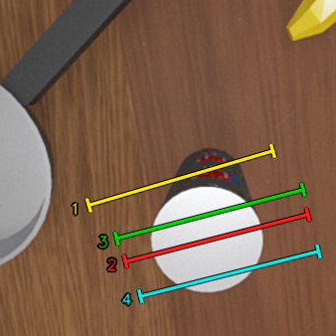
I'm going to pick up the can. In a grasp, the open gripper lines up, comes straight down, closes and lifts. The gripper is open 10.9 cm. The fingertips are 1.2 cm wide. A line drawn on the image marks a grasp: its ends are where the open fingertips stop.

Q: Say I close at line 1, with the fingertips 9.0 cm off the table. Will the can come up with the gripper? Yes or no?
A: No
